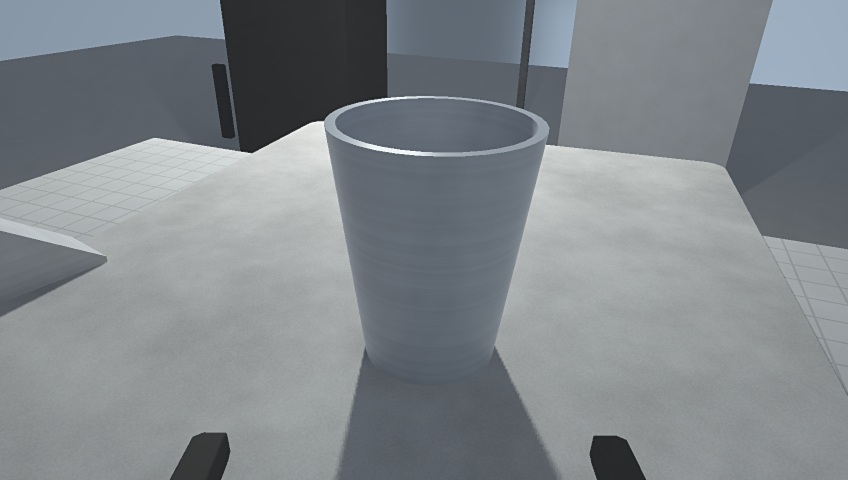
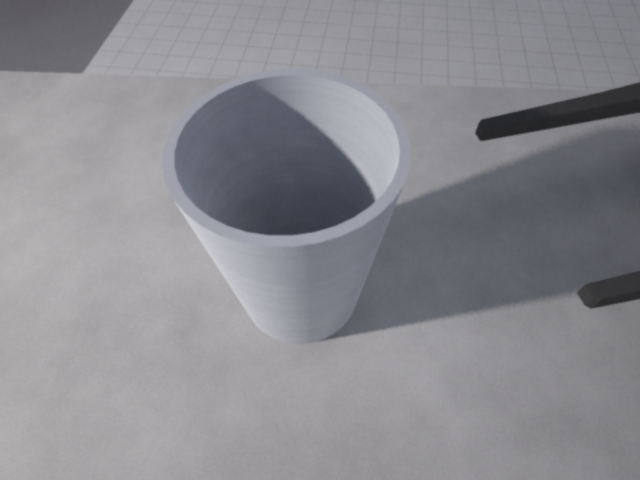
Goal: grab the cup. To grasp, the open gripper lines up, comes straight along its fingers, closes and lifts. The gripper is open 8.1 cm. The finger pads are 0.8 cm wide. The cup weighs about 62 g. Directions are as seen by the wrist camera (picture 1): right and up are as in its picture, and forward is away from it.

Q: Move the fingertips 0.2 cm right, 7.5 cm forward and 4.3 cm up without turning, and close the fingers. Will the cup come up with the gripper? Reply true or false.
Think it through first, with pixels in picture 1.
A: Open fingertips: [309, 245] and [533, 248]
Their height above the table: 4.8 cm
Way in: clear.
The fingers overlap it by 2.6 cm from their tips.
Width at the pads: 6.1 cm
Once gripped, the pads press on it about 10° from head-on.
Weight: about 62 g
Center of mass: [432, 248]
The pads can hold that.
Answer: true

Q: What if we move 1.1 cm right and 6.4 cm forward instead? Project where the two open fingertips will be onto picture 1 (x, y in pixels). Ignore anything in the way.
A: [328, 373] and [566, 375]

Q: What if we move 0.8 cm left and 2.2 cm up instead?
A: [191, 345] and [554, 349]

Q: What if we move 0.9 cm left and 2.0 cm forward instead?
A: [222, 414] and [534, 417]

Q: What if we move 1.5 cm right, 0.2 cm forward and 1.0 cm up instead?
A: [300, 395] and [655, 398]

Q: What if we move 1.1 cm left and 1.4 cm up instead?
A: [178, 378] and [541, 382]

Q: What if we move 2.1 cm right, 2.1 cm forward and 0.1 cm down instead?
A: [340, 415] and [647, 418]

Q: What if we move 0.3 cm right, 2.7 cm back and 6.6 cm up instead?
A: [191, 120] and [657, 129]

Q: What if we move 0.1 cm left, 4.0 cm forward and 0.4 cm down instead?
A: [271, 407] and [545, 409]
